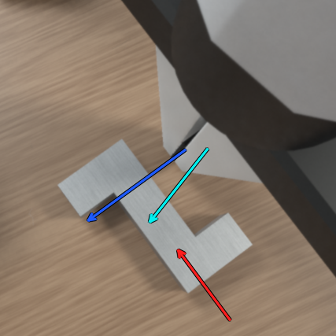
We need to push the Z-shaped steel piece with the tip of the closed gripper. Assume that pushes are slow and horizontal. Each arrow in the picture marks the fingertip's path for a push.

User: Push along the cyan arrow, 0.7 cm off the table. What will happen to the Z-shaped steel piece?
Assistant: It slides along with almost no turn.
